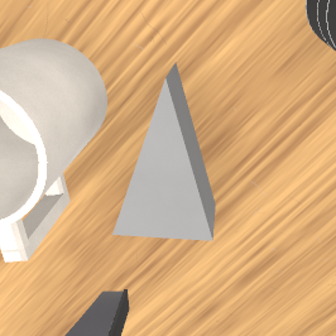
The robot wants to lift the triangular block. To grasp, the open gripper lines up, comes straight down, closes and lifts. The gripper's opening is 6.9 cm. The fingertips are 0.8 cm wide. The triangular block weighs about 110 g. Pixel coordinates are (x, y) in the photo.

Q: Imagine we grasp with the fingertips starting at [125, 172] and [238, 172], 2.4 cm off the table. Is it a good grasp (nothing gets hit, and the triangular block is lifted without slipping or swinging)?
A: Yes
